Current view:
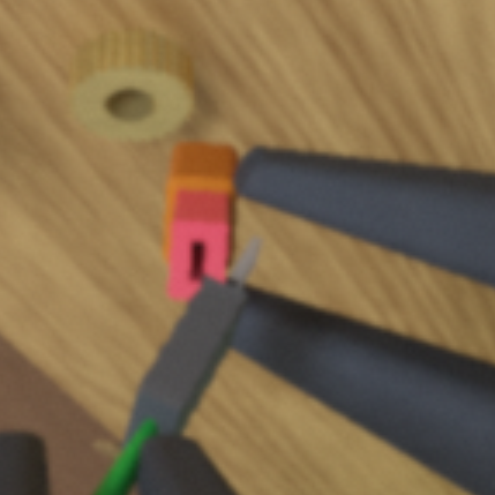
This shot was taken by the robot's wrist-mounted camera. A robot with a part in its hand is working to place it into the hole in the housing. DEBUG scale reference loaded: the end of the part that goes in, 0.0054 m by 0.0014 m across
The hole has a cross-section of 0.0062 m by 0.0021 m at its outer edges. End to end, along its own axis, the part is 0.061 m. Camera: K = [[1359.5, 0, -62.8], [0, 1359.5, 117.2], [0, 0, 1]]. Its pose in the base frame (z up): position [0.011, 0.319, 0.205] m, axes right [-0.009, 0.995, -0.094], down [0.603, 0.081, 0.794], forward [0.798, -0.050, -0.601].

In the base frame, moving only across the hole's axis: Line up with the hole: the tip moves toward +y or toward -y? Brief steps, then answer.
Move to the right ≈ -7.5 mm, along [-0.16, 0.99, 0.05]
Move away from the viewer ≈ 5.9 mm, along [0.79, 0.10, 0.61]
y: -7.5 × 0.99 + 5.9 × 0.1 = -6.8 mm
Answer: -y
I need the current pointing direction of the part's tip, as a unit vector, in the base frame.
[0.19, 0.43, -0.88]
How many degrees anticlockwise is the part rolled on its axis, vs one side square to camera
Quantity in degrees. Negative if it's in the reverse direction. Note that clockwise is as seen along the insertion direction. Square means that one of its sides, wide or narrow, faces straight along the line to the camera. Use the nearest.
8
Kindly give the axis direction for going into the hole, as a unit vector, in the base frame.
[0.60, 0.14, -0.79]
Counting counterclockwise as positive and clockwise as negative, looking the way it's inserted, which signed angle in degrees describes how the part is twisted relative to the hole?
-14°
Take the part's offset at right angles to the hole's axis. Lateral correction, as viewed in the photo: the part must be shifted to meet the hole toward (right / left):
Left
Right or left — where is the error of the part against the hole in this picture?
Right
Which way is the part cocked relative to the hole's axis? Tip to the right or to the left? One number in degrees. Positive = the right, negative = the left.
21
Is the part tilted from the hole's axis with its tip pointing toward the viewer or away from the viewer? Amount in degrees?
22° toward
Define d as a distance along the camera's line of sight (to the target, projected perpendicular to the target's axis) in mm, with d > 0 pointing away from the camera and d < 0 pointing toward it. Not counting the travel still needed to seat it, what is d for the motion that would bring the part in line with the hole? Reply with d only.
5.9
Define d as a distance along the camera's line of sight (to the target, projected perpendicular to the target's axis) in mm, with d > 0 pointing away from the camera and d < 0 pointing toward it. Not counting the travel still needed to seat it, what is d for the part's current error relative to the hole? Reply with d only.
-5.9
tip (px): (254, 250)
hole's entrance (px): (197, 261)
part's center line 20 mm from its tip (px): (195, 352)
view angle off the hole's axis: 21°
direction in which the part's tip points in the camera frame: [0.51, -0.55, 0.66]
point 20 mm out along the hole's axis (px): (193, 317)
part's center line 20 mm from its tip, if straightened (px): (256, 310)
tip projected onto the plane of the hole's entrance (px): (253, 224)
